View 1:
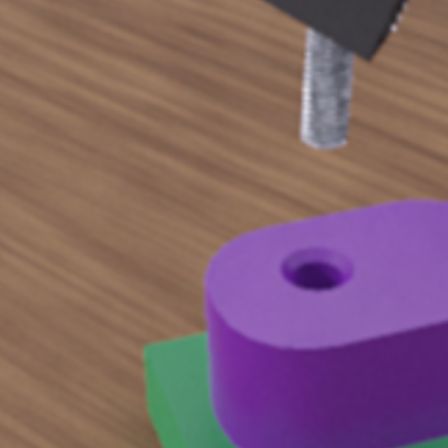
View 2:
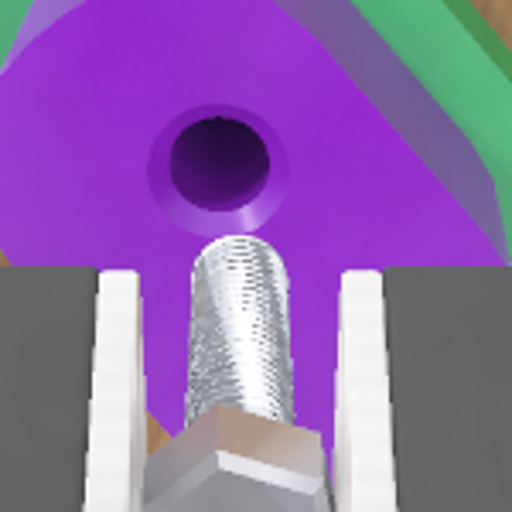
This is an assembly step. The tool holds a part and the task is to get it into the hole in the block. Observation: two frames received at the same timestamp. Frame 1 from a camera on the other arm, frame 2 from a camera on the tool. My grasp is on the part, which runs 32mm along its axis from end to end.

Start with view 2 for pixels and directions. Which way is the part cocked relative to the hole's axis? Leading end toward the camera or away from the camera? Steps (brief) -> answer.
Leading end at (239, 276)
20 mm back along its center line: (239, 432)
If it were straight, that would be at (225, 420)
The difference has a component of 11.2 px away from the camera
At about 16.91 px/mm, that's 11.2 / 16.91 = 0.7 mm
Its tail end leans asin(0.7 / 20) = 2° that way, so its leading end points toward the camera
Answer: Toward
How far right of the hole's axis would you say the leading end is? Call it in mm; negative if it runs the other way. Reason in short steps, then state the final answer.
Leading end at (239, 276), hole at (218, 171)
Gap along the axis ≈ 19.1 mm
Pushed straight in, it lands at (250, 171)
Its miss has a component of 31.8 px right
Scale that way ≈ 14.4 px/mm
Offset = 31.8 / 14.4 = 2.2 mm
Answer: +2.2
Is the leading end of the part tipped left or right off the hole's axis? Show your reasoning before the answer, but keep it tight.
Leading end at (239, 276)
20 mm back along its center line: (239, 432)
If it were straight, that would be at (225, 420)
The difference has a component of 16.0 px right
At about 18.79 px/mm, that's 16.0 / 18.79 = 0.9 mm
Its tail end leans asin(0.9 / 20) = 3° that way, so its leading end points left
Answer: Left
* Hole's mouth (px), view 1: (317, 268)
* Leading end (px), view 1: (324, 138)
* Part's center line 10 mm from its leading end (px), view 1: (329, 68)
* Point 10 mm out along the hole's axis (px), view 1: (318, 206)
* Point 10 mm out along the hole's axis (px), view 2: (211, 223)
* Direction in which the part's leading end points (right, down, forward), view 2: [0.00, -0.39, 0.92]
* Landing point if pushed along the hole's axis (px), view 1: (322, 259)
